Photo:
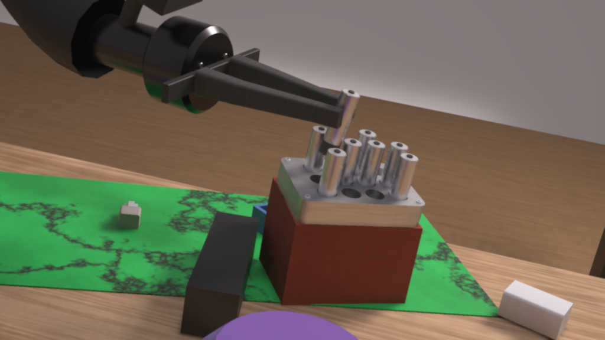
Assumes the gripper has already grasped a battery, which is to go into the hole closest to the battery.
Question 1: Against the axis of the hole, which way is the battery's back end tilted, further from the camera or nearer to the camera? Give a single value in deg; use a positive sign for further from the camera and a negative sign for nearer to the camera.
2

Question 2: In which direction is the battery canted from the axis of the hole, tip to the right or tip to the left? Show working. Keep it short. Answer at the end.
Tip at [327, 153]
50 mm back along its center line: [351, 92]
If it were straight, that would be at [342, 91]
The difference has a component of 8.5 px to the right
At about 1.39 px/mm, that's 8.5 / 1.39 = 6.1 mm
Its back end leans asin(6.1 / 50) = 7° that way, so its tip points to the left
So: Left
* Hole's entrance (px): [319, 179]
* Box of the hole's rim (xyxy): [309, 174, 329, 184]
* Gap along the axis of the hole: 23.0 mm
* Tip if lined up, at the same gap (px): [326, 152]
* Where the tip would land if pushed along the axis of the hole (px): [321, 180]
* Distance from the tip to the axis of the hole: 1.3 mm
